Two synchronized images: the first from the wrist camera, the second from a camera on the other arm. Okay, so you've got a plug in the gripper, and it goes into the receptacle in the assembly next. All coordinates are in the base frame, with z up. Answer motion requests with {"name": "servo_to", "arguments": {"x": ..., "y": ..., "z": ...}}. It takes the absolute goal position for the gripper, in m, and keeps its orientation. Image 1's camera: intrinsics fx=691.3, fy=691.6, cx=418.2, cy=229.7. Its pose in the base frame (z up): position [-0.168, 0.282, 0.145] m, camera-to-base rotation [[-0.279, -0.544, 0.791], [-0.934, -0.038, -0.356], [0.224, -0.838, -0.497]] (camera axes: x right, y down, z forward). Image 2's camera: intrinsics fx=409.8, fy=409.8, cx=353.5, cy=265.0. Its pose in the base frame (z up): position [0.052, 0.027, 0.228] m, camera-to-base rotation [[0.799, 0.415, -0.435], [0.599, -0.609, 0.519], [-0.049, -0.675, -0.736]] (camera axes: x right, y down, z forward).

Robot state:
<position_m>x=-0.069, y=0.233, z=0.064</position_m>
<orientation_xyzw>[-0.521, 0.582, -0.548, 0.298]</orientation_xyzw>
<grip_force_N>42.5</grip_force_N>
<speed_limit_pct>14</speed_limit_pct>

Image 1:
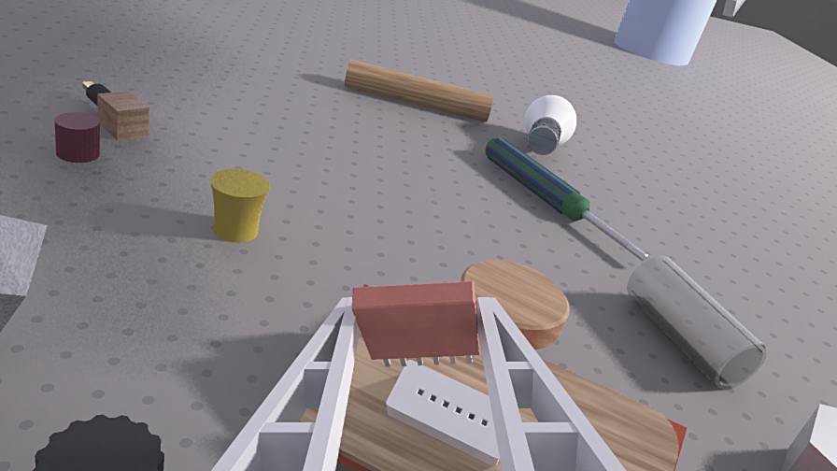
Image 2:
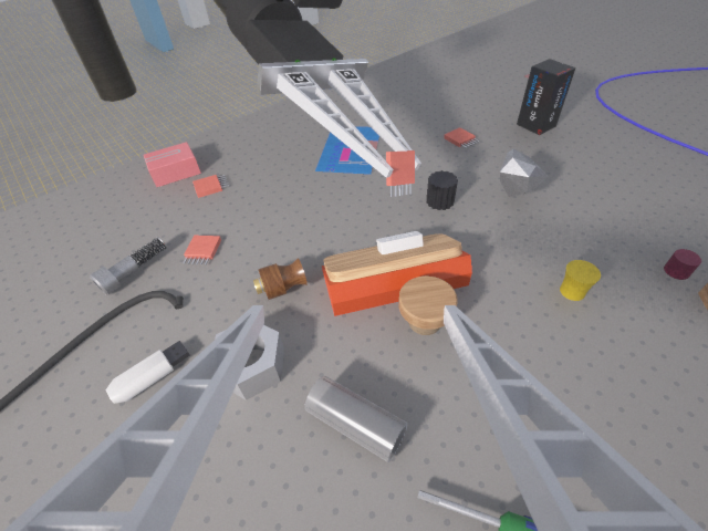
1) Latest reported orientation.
[-0.521, 0.582, -0.548, 0.298]
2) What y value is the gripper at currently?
0.233
